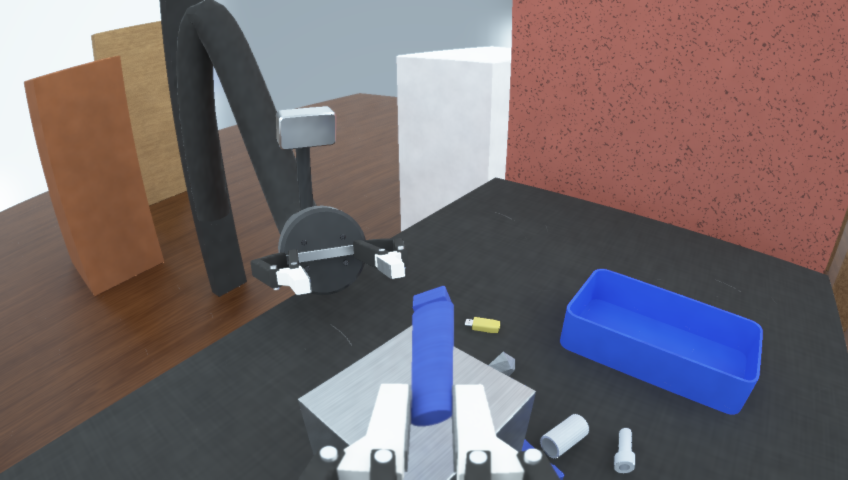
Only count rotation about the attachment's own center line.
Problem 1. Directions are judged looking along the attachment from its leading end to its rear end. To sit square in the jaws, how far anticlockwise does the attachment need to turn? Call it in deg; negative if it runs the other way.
22
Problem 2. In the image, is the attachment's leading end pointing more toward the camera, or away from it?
away
